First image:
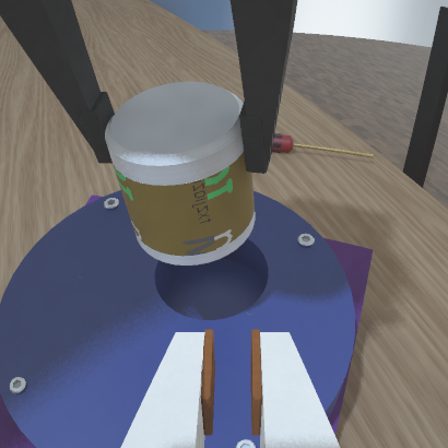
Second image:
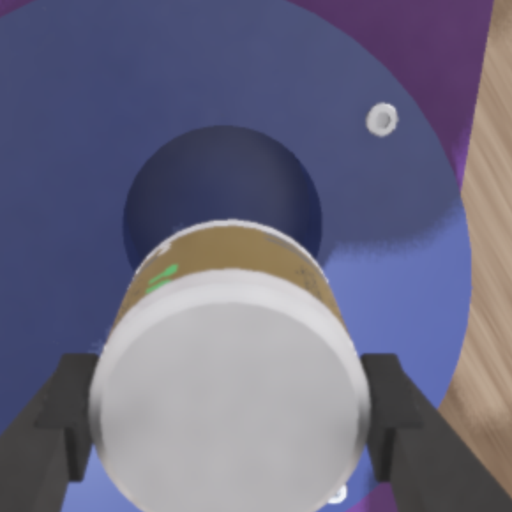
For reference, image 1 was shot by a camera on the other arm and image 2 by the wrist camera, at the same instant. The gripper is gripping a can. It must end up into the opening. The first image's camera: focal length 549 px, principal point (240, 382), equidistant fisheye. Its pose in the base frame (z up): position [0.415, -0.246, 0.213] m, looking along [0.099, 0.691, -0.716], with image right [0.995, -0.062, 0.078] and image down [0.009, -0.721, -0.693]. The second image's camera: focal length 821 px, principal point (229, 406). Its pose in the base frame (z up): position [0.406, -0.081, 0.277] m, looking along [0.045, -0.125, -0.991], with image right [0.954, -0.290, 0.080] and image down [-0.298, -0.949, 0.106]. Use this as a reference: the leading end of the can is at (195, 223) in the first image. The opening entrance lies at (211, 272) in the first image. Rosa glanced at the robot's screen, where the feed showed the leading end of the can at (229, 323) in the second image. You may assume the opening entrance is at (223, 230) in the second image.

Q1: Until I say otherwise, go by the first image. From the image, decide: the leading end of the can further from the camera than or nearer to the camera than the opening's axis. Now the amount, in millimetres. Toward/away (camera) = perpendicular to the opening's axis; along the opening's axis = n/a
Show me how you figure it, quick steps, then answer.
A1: The first image: leading end at (195, 223), opening at (211, 272)
The second image: leading end at (229, 323), opening at (223, 230)
Let g be the gap along the axis, d the offset away from the first image's camera, and s the offset to the right in the first image
s ≈ -3.9 mm
In the first image it looks 16.7 mm out along the axis: 0.61 g + 0.79 d + 0.01 s = 16.7
In the second image it looks 16.9 mm out along the axis: 0.23 g - 0.97 d - 0.09 s = 16.9
Solving: g = 37.9 mm, d = -8.1 mm
Final answer: 8.1 mm nearer
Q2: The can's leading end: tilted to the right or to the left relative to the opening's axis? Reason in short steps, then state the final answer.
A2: Leading end at (195, 223)
30 mm back along its center line: (181, 153)
If it were straight, that would be at (187, 155)
The difference has a component of 5.8 px to the left
At about 3.45 px/mm, that's 5.8 / 3.45 = 1.7 mm
Its back end leans asin(1.7 / 30) = 3° that way, so its leading end points to the right
Final answer: right
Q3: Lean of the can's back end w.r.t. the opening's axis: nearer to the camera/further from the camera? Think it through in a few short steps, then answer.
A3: If it were straight, the can would be seen about 43° from end-on
It's seen about 45° from end-on
Its back end leans 45 - 43 = 2° further from the camera, so its leading end points nearer to the camera
Final answer: further
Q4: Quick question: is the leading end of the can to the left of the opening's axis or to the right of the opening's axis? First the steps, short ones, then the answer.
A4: Leading end at (195, 223), opening at (211, 272)
Gap along the axis ≈ 38.0 mm
Pushed straight in, it lands at (203, 289)
Its miss has a component of 10.0 px to the left
Scale that way ≈ 2.56 px/mm
Offset = 10.0 / 2.56 = 3.9 mm
Final answer: left
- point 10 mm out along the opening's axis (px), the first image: (209, 256)
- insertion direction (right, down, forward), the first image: [0.01, 0.43, 0.90]
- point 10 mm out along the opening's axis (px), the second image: (225, 241)
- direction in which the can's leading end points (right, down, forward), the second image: [0.00, -0.41, 0.91]
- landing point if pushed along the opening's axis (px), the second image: (218, 268)
